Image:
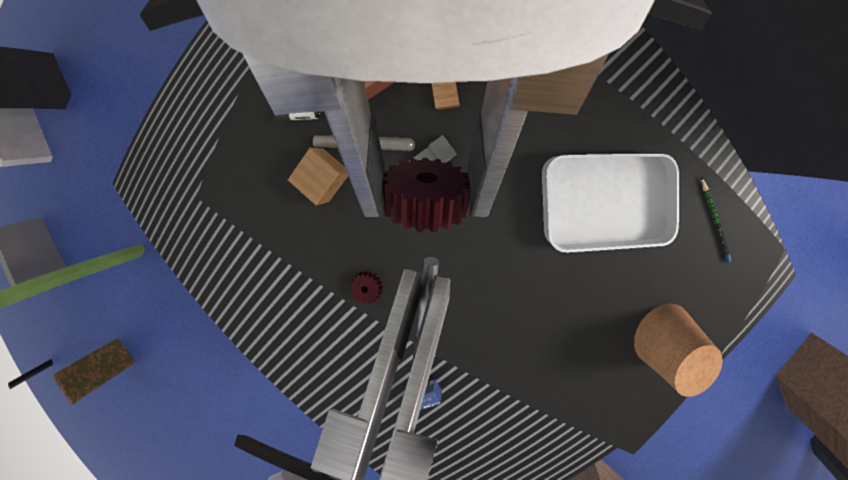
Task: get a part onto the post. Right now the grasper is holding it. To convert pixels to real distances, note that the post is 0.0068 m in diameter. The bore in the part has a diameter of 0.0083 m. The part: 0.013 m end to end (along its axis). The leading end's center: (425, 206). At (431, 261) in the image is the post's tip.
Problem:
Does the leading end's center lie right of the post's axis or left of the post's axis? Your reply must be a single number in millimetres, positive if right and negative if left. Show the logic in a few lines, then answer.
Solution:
Leading end at (425, 206), post at (431, 261)
Gap along the axis ≈ 27.3 mm
Pushed straight on, it lands at (420, 260)
Its miss has a component of 11.1 px left
Scale that way ≈ 2.25 px/mm
Offset = 11.1 / 2.25 = 4.9 mm
So: -4.9
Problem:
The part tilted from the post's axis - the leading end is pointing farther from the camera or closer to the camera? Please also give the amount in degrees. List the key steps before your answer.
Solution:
Leading end at (425, 206)
10 mm back along its center line: (426, 185)
If it were straight, that would be at (427, 183)
The difference has a component of 1.2 px closer to the camera
At about 1.04 px/mm, that's 1.2 / 1.04 = 1.2 mm
Its tail end leans asin(1.2 / 10) = 7° that way, so its leading end points farther from the camera
So: farther, 7°
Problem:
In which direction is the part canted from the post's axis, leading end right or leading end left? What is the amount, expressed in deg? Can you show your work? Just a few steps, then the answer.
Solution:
Leading end at (425, 206)
10 mm back along its center line: (426, 185)
If it were straight, that would be at (427, 183)
The difference has a component of 0.8 px left
At about 2.55 px/mm, that's 0.8 / 2.55 = 0.3 mm
Its tail end leans asin(0.3 / 10) = 2° that way, so its leading end points right
So: right, 2°
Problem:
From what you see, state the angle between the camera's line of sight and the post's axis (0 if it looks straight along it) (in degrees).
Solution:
54°
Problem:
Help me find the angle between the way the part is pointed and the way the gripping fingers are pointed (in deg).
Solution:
32°
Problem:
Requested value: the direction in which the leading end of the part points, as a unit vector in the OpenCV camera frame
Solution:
[-0.04, 0.77, 0.63]
